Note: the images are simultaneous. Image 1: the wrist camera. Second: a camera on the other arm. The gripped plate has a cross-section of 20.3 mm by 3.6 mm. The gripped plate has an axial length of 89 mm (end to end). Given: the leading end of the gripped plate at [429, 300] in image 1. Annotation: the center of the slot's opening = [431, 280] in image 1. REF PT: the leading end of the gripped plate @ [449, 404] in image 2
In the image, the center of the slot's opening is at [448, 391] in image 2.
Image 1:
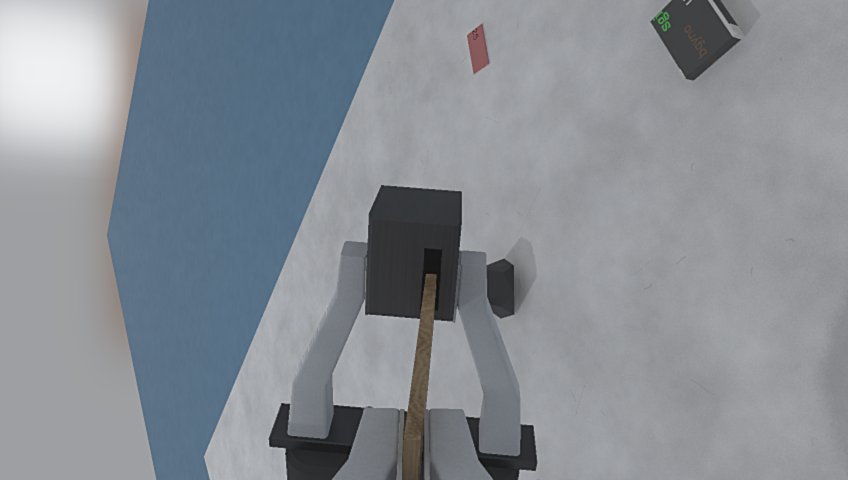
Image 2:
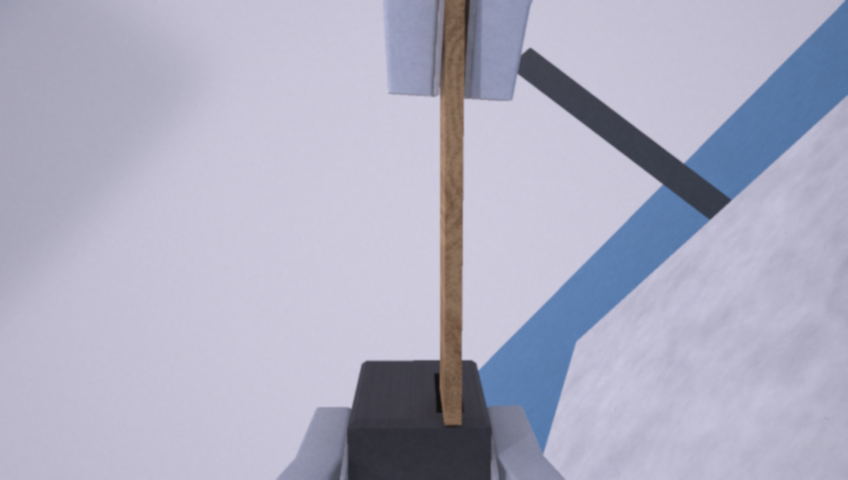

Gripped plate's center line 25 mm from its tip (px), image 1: [425, 335]
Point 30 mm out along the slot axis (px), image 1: [426, 320]
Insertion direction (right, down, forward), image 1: [0.06, -0.34, 0.94]
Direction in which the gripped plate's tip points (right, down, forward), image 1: [0.06, -0.34, 0.94]
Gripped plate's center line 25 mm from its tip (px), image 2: [450, 297]
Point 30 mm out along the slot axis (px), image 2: [448, 267]
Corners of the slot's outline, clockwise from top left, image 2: [434, 372], [457, 372], [463, 412], [437, 412]
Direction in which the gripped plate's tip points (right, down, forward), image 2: [0.00, 0.98, 0.19]
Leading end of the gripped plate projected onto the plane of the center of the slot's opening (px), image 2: [449, 405]
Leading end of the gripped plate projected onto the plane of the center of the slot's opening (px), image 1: [429, 300]
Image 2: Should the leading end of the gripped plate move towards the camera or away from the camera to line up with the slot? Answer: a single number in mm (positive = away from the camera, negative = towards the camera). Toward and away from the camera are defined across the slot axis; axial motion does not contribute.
7.7
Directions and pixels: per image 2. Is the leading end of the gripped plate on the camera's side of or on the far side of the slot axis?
Camera's side
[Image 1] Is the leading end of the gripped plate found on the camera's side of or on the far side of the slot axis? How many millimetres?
7.7 mm to the far side
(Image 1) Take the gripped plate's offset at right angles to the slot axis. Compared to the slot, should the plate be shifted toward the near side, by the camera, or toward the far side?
Toward the near side, 7.7 mm.
